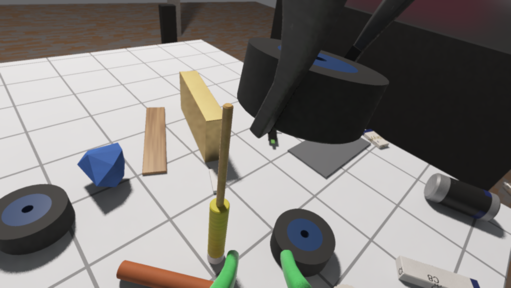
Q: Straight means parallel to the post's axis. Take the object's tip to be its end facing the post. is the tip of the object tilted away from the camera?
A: no
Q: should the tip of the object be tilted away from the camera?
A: yes
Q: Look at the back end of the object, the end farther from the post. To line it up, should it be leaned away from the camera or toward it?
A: Toward it
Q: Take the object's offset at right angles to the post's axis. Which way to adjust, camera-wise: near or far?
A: Far.
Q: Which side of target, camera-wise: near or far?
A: Near.
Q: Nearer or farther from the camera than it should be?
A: nearer
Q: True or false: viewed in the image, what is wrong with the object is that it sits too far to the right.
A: True
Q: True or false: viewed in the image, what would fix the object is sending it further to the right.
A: False
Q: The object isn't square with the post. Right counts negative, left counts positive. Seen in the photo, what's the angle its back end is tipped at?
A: -5°
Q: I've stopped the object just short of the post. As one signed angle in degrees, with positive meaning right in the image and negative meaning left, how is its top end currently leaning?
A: 5°
